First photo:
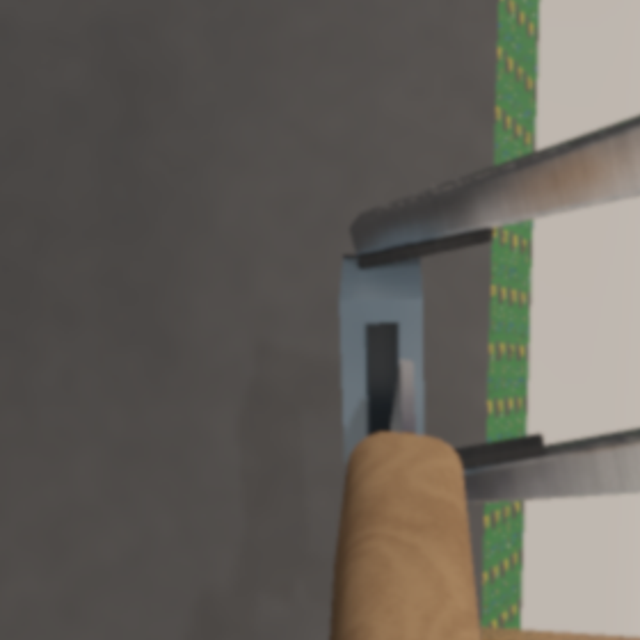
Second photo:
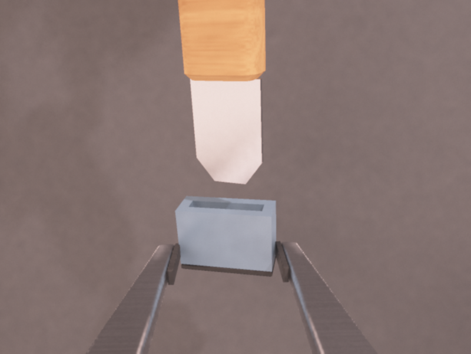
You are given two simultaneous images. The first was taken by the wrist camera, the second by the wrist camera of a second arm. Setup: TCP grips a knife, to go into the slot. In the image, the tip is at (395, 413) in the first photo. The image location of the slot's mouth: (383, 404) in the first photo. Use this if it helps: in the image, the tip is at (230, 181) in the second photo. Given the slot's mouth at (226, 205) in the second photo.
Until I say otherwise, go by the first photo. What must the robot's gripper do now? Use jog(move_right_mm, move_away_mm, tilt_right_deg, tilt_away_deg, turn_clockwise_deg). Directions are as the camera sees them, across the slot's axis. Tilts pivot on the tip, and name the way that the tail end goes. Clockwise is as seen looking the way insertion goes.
jog(-1.9, 2.4, 0, 0, -8)
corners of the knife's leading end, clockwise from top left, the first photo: (397, 378), (403, 379), (393, 448), (387, 448)
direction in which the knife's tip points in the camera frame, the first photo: [0.00, -0.43, 0.90]
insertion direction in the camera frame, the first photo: [0.00, -0.43, 0.90]
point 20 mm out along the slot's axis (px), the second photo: (223, 151)
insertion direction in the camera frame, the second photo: [0.04, 0.92, 0.38]
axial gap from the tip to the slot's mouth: 9.9 mm
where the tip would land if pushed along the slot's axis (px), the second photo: (231, 208)
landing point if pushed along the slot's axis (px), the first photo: (395, 389)
